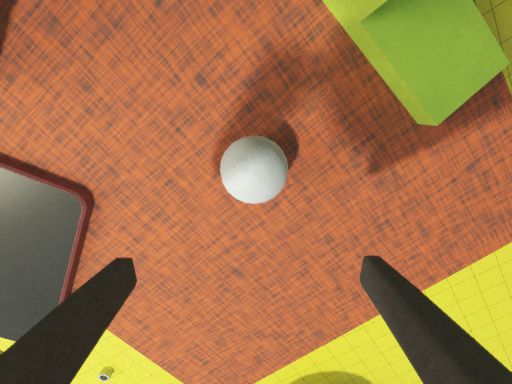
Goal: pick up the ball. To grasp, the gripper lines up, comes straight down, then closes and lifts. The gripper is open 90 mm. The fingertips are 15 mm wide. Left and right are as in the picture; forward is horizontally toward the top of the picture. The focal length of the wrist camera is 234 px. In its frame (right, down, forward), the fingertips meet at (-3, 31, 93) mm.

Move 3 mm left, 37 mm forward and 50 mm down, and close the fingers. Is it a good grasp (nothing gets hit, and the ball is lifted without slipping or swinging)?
Yes

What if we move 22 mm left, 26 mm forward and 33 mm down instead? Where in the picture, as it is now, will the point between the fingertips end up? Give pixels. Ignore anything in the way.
(204, 182)

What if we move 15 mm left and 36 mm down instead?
(223, 225)

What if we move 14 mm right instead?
(284, 268)
